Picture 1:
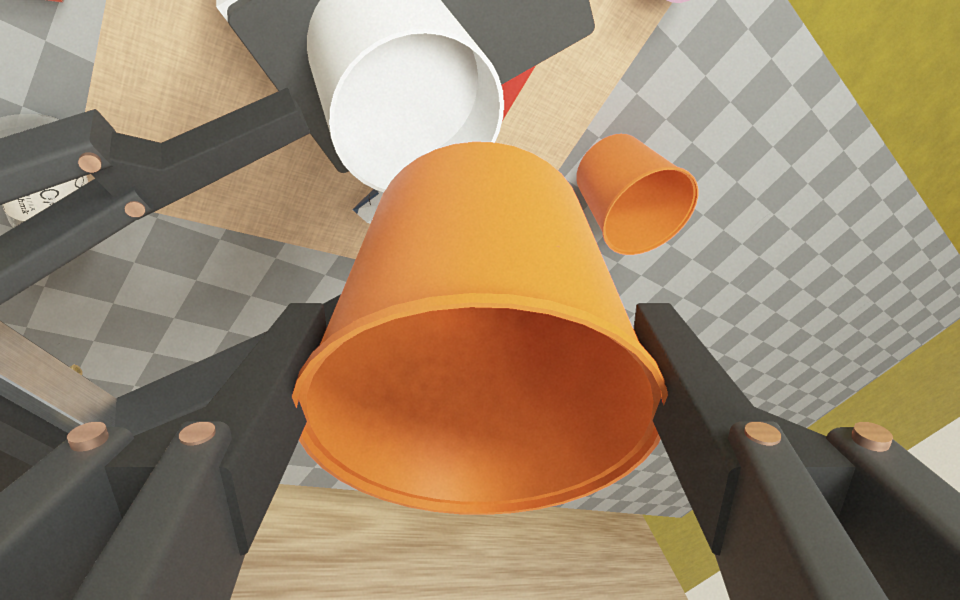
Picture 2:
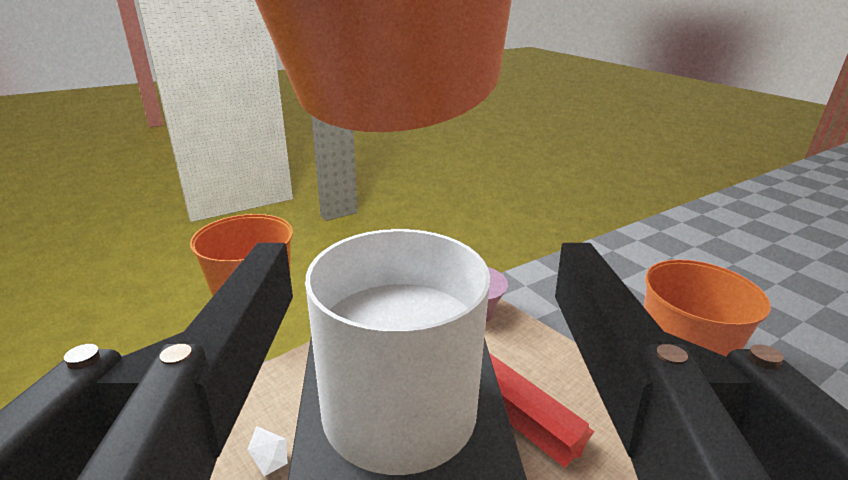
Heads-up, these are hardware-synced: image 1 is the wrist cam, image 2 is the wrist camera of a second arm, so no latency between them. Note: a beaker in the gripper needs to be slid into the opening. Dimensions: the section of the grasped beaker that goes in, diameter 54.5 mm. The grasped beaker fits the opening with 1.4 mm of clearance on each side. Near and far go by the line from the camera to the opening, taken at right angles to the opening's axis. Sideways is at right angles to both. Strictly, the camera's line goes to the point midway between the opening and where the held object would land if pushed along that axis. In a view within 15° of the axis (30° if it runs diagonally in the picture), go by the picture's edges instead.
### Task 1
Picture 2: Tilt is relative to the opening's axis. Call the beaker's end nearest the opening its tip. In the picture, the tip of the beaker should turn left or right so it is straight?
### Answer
left

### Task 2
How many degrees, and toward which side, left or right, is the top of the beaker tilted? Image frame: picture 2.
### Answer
6 degrees, left

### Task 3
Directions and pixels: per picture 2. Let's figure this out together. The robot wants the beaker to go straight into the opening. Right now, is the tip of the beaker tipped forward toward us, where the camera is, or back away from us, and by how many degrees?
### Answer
Back away from us, 17 degrees.
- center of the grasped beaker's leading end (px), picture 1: [479, 233]
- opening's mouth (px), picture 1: [420, 120]
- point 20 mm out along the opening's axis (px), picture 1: [435, 150]
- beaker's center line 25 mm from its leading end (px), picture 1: [479, 299]
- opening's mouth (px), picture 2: [398, 272]
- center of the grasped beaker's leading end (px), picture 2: [397, 73]
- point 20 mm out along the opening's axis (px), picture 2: [398, 218]
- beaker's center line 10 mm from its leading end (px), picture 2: [392, 36]
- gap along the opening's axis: 63.4 mm
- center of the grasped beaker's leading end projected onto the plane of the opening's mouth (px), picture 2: [398, 272]
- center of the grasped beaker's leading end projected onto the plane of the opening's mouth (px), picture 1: [420, 121]

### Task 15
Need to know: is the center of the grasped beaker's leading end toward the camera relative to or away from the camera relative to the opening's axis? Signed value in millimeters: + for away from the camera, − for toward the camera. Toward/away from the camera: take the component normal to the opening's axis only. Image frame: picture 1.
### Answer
0.1
